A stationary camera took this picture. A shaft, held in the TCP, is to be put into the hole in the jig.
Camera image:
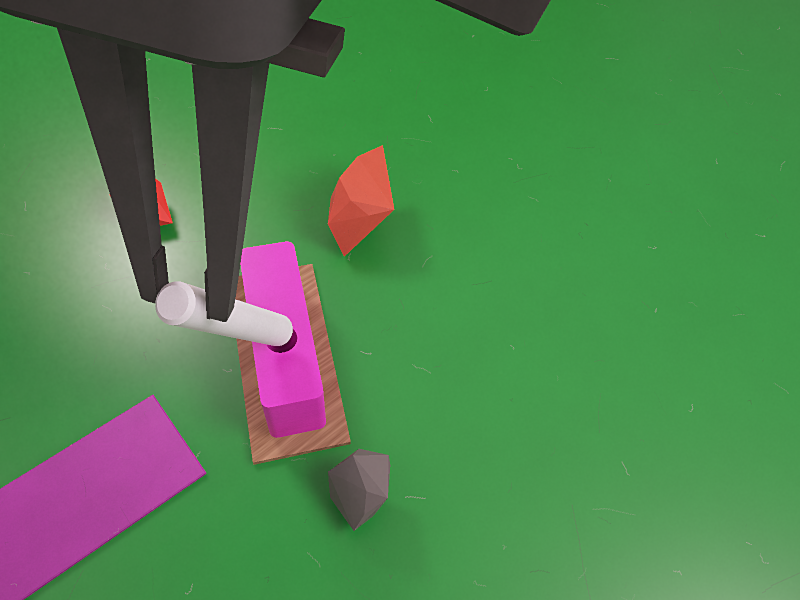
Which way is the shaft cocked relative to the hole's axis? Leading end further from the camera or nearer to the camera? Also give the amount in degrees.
further, 20°

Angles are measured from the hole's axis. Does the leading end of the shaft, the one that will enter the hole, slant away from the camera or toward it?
away

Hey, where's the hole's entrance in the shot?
[281, 338]

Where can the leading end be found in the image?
[278, 330]

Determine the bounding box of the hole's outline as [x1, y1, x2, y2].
[265, 325, 297, 352]

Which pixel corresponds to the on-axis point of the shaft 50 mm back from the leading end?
[231, 317]

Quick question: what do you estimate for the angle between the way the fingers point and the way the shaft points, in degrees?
41°

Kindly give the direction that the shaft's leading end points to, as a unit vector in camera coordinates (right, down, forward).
[0.21, 0.15, 0.97]

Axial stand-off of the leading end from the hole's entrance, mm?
9.7 mm

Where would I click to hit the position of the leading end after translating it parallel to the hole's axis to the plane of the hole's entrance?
[280, 340]

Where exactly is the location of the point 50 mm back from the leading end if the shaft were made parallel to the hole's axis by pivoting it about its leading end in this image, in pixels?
[267, 269]
